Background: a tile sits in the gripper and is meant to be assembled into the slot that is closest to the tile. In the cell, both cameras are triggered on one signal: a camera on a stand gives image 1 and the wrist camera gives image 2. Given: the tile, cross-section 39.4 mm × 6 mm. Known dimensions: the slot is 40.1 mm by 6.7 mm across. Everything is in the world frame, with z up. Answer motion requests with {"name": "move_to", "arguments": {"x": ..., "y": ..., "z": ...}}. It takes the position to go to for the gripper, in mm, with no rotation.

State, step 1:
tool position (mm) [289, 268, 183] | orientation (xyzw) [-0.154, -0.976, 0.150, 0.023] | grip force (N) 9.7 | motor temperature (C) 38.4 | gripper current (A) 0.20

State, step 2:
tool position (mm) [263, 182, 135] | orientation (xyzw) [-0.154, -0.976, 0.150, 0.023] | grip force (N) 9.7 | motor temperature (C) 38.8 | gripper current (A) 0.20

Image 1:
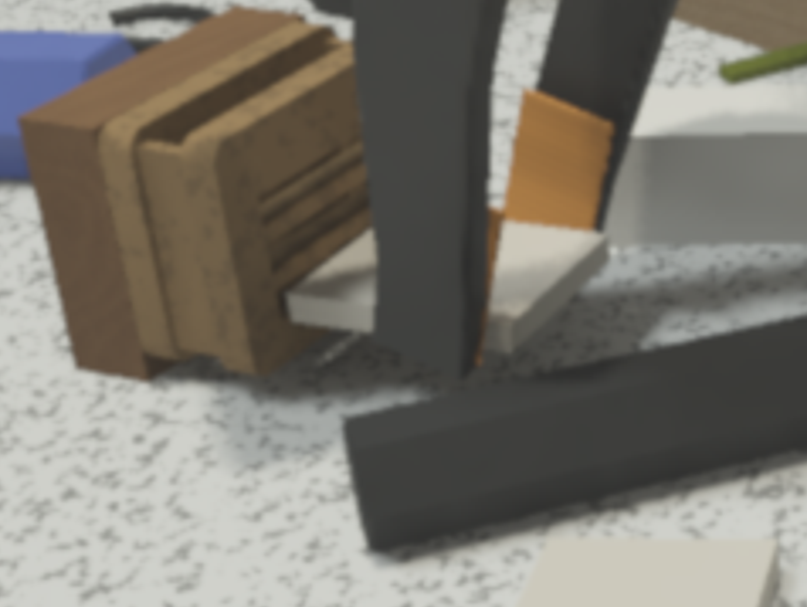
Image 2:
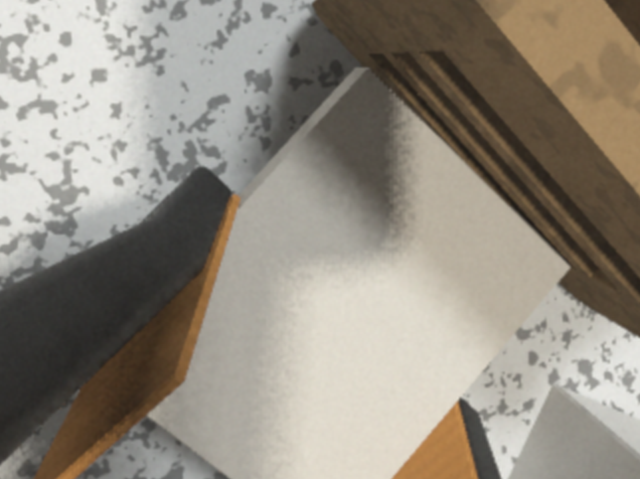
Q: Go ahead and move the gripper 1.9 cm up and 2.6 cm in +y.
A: {"name": "move_to", "arguments": {"x": 263, "y": 208, "z": 154}}
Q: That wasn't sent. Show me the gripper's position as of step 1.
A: [289, 268, 183]
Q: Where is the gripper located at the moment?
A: [263, 182, 135]
